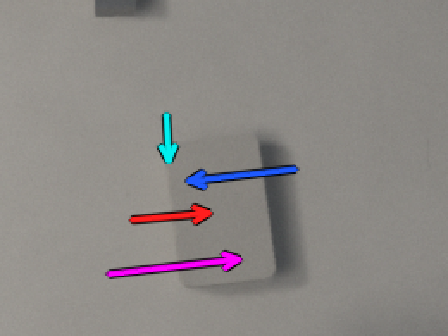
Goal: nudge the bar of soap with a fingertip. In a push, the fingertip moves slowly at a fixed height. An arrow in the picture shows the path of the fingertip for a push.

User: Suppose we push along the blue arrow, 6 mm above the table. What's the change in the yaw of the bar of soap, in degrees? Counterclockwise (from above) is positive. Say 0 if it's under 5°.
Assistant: 39
